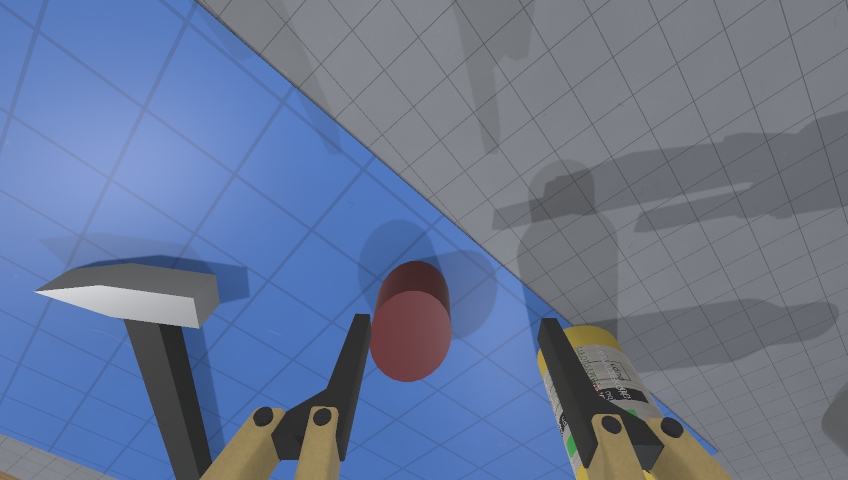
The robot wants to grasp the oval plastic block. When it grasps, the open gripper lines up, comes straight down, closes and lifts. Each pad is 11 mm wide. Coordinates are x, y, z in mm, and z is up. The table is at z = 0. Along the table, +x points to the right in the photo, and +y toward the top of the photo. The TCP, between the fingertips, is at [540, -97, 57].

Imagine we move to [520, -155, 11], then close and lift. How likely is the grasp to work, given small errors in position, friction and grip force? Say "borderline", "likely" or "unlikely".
borderline

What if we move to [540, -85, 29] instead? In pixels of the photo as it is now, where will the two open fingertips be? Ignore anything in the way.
[379, 258] and [526, 261]

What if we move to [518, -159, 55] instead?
[333, 424] and [467, 428]
